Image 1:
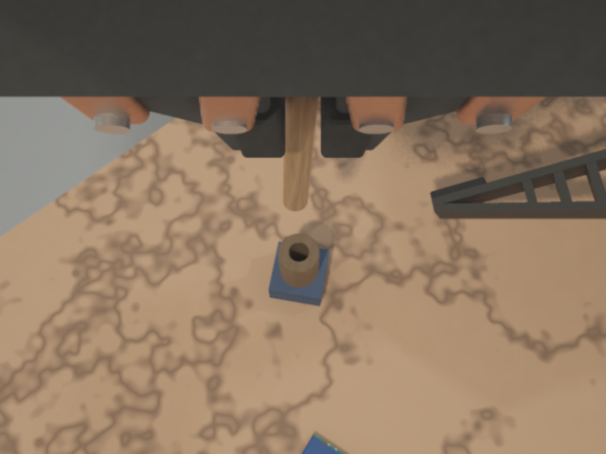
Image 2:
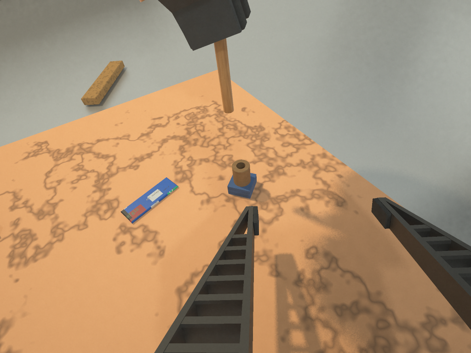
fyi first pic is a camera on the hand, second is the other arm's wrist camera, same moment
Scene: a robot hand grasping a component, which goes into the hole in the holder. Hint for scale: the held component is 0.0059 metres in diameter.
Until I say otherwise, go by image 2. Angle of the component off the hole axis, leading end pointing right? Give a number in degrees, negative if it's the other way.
0.5
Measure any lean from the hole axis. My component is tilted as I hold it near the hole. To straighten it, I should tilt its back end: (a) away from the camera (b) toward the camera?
a
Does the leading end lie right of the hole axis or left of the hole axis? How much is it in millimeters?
left, 4.0 mm
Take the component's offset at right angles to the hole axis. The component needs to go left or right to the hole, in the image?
Right
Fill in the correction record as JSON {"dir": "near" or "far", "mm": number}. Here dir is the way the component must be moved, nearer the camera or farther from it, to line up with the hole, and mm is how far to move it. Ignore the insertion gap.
{"dir": "near", "mm": 1.5}
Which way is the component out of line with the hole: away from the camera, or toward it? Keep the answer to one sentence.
It is out of line away from the camera.
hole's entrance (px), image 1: (298, 252)
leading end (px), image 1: (295, 200)
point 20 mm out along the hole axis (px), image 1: (298, 225)
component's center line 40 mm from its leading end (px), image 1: (301, 99)
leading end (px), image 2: (228, 110)
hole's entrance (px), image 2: (240, 165)
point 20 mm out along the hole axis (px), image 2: (238, 143)
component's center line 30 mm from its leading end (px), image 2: (222, 57)
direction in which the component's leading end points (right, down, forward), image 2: [0.08, 0.63, 0.77]
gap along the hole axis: 44.4 mm
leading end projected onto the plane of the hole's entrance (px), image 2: (234, 164)
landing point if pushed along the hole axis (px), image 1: (296, 265)
